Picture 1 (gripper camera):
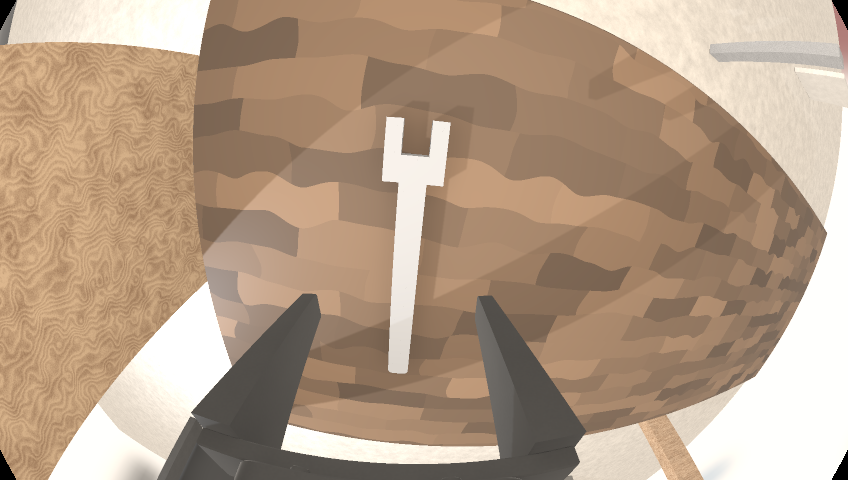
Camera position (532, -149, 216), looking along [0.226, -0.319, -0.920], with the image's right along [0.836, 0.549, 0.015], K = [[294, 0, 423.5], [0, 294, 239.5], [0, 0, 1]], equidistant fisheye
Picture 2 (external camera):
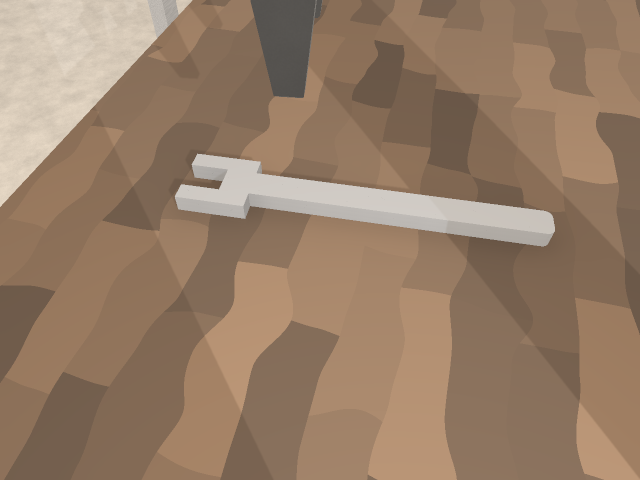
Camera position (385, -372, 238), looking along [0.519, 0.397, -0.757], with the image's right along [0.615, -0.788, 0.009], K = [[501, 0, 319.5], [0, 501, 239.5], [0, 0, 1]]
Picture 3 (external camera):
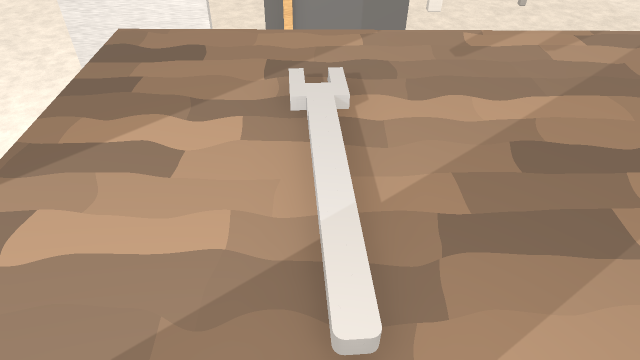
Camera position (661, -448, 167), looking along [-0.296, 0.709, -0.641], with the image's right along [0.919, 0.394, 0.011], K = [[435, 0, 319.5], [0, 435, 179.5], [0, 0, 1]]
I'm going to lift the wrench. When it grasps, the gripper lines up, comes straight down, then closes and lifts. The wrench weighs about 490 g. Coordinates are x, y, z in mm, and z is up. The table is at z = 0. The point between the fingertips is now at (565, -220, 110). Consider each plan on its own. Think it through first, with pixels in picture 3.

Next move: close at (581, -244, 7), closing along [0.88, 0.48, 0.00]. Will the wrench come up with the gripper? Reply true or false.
Open fingertips: (270, 154) and (385, 149)
Their height above the table: 7 mm
Way in: clear.
The fingers overlap it by 5 mm from their tips.
Width at the pads: 19 mm
Once gripped, the pads press on it head-on.
Weight: about 490 g
Center of mass: (327, 152), 1 mm horizontally from the middle of where it's gripped
The pads can hold that.
Answer: true

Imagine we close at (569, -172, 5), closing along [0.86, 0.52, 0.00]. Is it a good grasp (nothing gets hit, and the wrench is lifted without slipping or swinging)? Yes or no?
Open fingertips: (301, 101) and (396, 96)
Their height above the table: 5 mm
Way in: a finger hits the wrench at (294, 91).
Answer: No

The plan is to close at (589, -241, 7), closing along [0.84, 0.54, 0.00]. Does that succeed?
Open fingertips: (284, 157) and (397, 147)
Their height above the table: 7 mm
Way in: clear.
The fingers overlap it by 4 mm from their tips.
Width at the pads: 20 mm
Once gripped, the pads press on it head-on.
Weight: about 490 g
Center of mass: (327, 152), 3 mm horizontally from the middle of where it's gripped
The pads can hold that.
Answer: Yes
